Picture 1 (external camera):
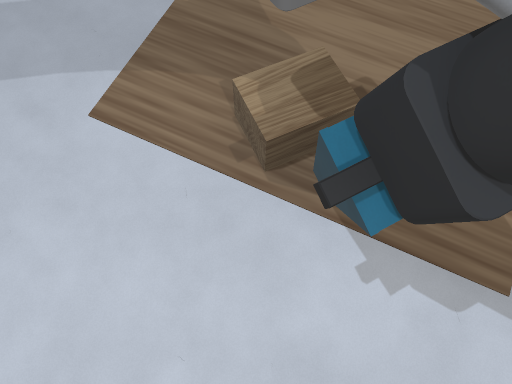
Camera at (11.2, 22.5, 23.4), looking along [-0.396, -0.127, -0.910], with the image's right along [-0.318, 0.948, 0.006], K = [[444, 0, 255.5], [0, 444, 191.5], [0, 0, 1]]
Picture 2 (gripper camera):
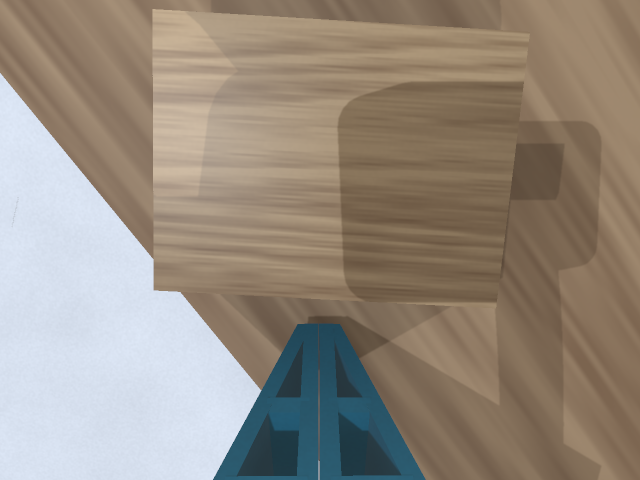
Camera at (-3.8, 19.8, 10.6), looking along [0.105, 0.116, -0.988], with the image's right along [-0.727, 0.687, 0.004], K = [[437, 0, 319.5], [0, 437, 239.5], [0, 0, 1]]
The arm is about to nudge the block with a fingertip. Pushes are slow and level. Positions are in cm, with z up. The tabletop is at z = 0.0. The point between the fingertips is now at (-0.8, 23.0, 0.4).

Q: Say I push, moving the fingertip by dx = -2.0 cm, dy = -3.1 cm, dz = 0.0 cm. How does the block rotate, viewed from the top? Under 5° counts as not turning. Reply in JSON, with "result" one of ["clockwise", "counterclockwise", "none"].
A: {"result": "clockwise"}

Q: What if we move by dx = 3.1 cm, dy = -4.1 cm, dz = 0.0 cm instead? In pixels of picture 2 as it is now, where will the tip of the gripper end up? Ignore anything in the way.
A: (106, 318)

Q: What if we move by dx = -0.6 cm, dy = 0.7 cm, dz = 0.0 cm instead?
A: (354, 354)
